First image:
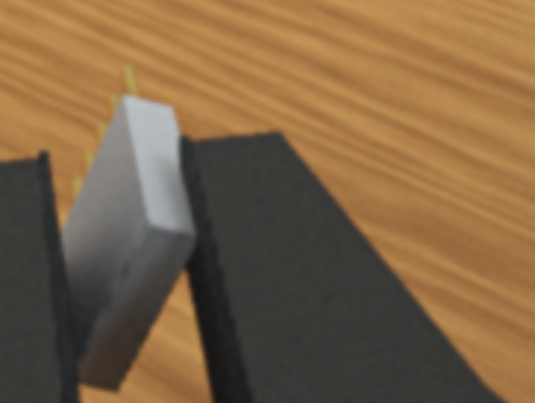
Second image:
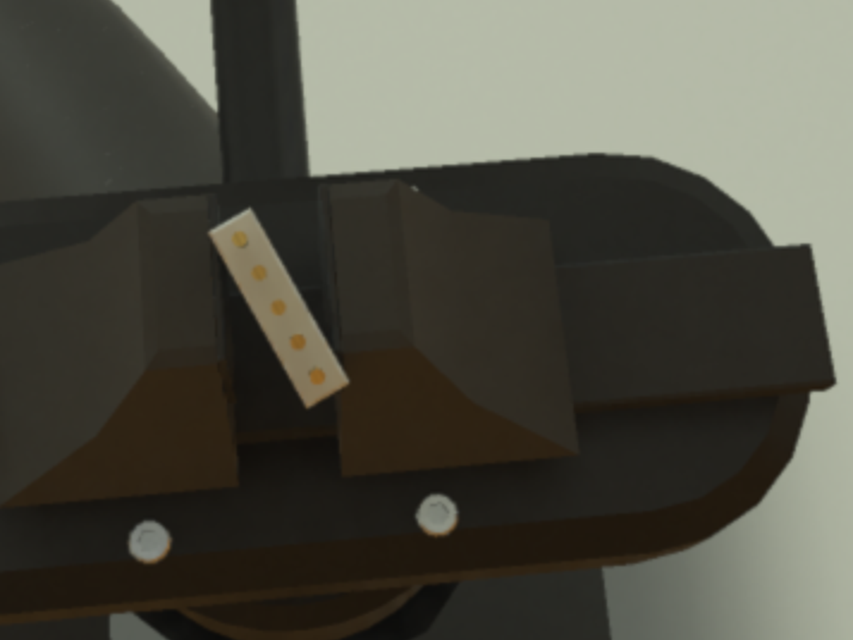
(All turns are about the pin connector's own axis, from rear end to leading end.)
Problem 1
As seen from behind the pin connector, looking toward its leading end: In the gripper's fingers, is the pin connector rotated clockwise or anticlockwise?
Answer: Clockwise
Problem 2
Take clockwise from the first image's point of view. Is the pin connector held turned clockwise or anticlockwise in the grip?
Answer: Clockwise
